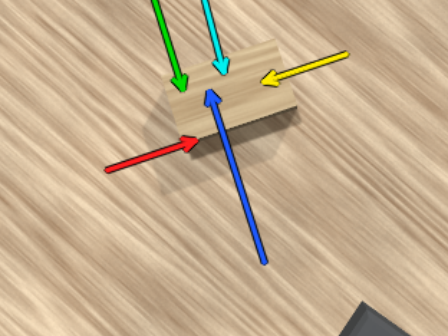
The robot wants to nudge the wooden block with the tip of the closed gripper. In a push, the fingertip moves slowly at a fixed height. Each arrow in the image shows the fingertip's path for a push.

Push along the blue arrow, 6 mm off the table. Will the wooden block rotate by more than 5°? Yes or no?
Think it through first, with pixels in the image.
The push goes from (264, 262) to (209, 91).
In the image, it goes mostly up.
The center of mass is at (230, 92).
The push's line passes left of the center of mass.
Pushing up, left of the center of mass, turns it clockwise.
Answer: Yes
